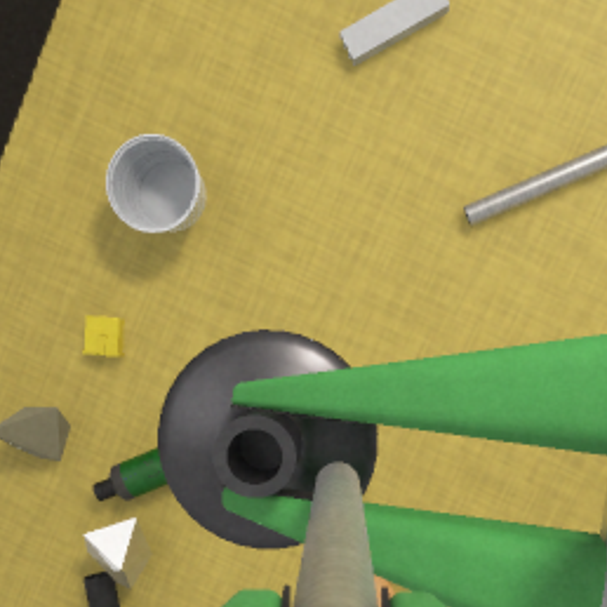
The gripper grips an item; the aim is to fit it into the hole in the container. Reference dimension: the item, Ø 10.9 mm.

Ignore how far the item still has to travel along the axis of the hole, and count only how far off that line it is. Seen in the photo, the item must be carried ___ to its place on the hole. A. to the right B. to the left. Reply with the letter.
B
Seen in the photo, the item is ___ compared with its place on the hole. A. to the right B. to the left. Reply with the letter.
A
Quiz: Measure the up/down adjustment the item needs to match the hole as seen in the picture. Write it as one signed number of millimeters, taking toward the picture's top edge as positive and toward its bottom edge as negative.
+7 mm
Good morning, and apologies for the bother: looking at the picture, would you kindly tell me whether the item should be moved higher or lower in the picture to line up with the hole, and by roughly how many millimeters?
Higher, by 7 mm
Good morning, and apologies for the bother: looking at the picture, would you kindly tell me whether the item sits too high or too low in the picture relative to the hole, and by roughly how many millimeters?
Too low, by 7 mm
